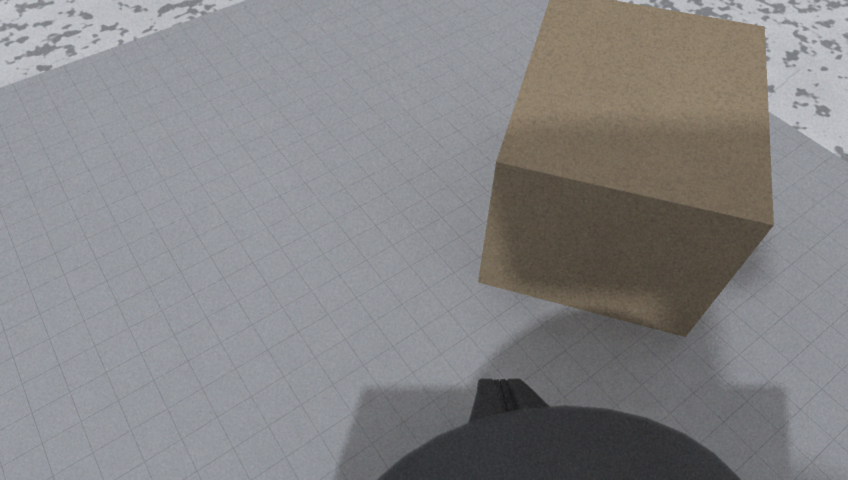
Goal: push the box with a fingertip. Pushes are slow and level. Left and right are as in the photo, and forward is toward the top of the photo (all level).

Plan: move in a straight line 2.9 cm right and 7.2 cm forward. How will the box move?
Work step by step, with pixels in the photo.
The push goes from (499, 391) to (572, 177).
In the photo, it goes mostly up.
The center of mass is at (617, 158). Projected to the push's height, it's at (607, 182).
The push's line passes left of the center of mass.
Pushing up, left of the center of mass, turns it clockwise.
Answer: It slides, and turns clockwise by about 10° (seen from above).

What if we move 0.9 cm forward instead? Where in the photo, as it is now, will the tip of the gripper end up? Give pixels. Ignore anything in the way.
(496, 360)

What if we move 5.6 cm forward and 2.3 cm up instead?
(491, 163)

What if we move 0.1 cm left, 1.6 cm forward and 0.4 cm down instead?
(487, 339)

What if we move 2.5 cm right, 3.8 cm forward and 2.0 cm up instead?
(591, 222)
